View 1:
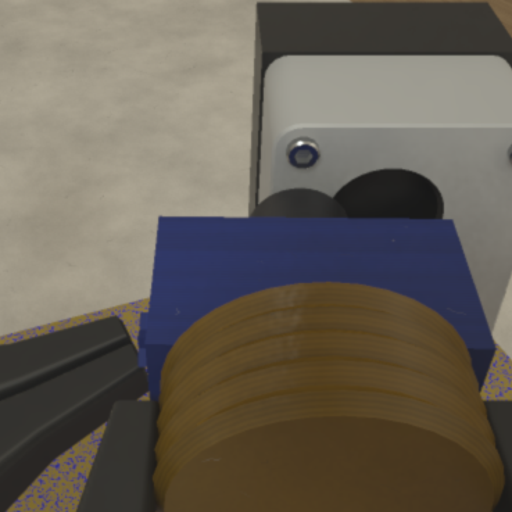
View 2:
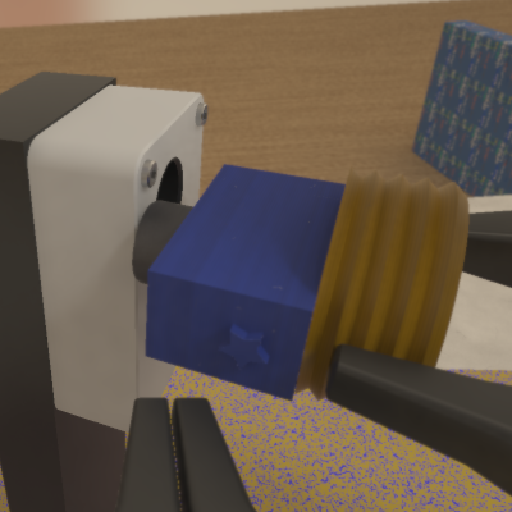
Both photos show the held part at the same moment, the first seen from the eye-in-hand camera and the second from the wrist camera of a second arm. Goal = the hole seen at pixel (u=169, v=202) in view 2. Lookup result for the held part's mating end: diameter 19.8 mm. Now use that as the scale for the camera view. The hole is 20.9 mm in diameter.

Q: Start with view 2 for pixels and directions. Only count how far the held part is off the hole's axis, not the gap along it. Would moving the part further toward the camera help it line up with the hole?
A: No
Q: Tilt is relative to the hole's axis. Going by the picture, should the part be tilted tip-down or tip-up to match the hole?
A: tip-down
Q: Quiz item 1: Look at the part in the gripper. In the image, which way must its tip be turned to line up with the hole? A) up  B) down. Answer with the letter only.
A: B
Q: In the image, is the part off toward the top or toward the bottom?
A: Bottom
